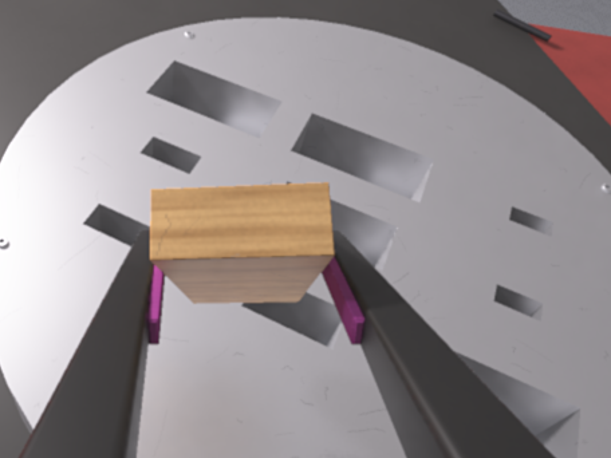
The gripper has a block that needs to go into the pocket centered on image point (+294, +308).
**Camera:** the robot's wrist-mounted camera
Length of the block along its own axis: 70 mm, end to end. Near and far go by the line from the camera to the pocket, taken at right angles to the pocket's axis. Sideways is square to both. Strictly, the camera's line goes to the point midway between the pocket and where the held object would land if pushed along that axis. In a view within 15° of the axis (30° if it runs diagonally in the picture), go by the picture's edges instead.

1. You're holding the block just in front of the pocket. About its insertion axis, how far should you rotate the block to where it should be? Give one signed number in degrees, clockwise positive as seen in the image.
+27°
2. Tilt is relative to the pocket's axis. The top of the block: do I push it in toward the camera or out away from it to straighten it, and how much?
Out away from the camera, 26 degrees
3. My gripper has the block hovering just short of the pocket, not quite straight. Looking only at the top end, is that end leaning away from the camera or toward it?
Toward the camera.
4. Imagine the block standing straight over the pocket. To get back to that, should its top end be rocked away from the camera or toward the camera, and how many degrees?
Away from the camera, 26 degrees.
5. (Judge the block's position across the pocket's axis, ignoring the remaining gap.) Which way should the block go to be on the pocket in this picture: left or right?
right
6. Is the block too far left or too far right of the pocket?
left
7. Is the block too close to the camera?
Yes.
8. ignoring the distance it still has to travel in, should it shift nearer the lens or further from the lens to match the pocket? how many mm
further from the lens, 22 mm
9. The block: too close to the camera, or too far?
Too close
